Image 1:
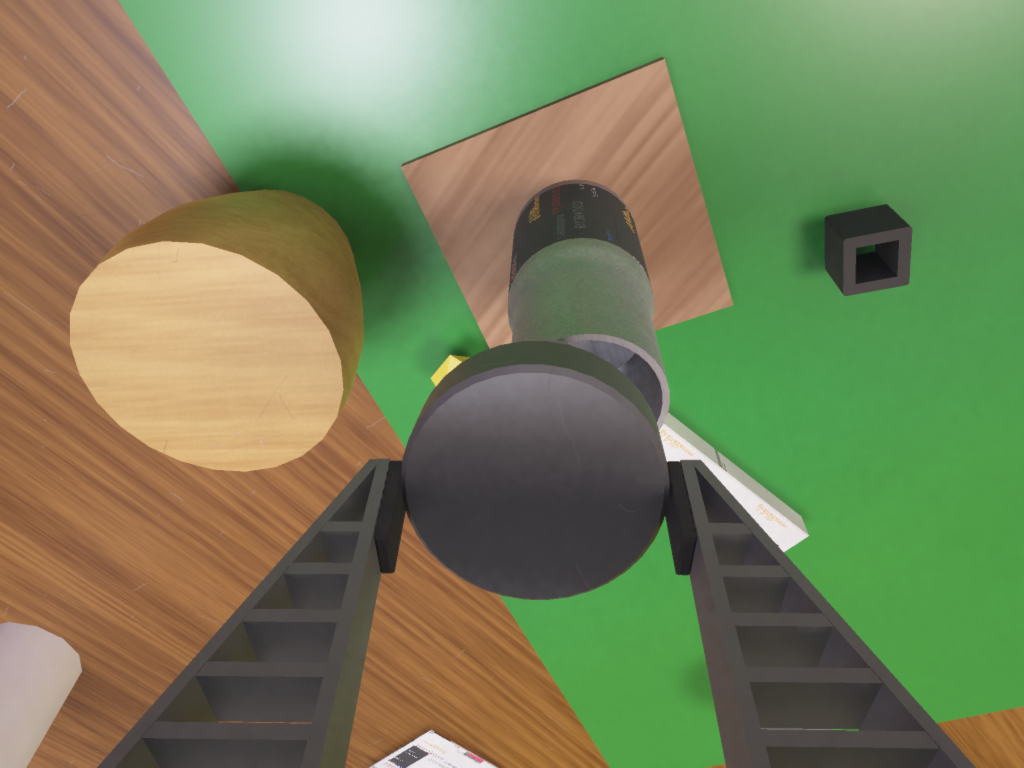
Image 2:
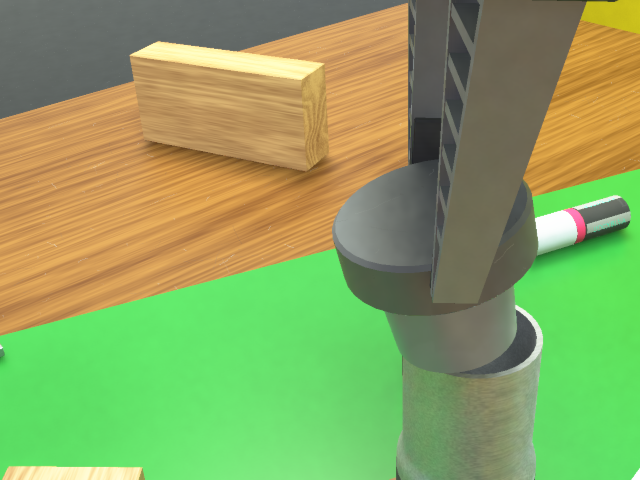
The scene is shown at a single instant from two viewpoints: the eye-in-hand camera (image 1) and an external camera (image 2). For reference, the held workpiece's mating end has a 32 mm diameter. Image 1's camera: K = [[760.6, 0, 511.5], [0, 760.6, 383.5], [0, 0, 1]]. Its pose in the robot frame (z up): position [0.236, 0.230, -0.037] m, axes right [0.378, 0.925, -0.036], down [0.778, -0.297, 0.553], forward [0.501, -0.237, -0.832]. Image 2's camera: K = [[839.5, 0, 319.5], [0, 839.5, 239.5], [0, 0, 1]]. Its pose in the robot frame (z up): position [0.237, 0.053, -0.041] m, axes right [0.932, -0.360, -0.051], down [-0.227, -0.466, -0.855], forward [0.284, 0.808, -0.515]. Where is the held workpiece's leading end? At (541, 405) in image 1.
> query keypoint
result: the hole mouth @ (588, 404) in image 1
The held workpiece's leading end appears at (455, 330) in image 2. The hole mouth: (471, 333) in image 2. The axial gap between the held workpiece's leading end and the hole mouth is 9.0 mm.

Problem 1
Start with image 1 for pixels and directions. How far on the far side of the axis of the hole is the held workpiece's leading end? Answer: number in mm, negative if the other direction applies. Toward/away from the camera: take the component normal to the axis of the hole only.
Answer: -6.5
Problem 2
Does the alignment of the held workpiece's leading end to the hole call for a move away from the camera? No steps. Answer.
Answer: yes
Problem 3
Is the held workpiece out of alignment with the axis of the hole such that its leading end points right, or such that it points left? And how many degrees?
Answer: right, 1 deg
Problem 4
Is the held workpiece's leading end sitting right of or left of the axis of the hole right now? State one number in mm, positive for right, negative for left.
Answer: -10.1
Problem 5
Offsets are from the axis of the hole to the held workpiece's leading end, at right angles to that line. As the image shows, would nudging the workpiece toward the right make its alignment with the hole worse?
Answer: No
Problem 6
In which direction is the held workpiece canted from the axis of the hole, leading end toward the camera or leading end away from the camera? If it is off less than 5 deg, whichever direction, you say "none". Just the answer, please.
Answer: away
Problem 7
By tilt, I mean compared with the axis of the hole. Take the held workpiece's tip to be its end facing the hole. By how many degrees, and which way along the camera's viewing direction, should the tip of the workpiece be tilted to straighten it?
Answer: 12° toward the camera
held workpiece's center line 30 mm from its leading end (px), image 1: (534, 474)
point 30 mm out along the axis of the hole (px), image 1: (595, 494)
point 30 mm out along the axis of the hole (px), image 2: (477, 234)
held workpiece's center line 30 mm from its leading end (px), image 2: (433, 230)
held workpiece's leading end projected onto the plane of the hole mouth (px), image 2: (454, 359)
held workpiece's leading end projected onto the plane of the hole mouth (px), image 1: (541, 381)
